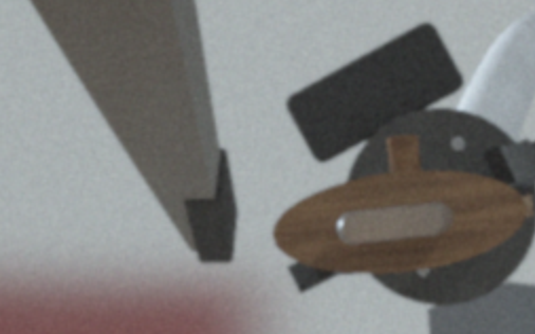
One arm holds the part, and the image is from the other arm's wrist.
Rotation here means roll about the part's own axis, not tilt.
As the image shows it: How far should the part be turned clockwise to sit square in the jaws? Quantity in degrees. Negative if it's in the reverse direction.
-20
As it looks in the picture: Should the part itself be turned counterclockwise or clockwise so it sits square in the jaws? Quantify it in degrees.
20° counterclockwise
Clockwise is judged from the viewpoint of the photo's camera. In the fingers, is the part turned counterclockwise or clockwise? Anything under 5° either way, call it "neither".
Clockwise
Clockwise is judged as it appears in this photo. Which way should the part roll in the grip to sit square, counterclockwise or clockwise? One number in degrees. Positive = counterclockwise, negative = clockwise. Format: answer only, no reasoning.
20
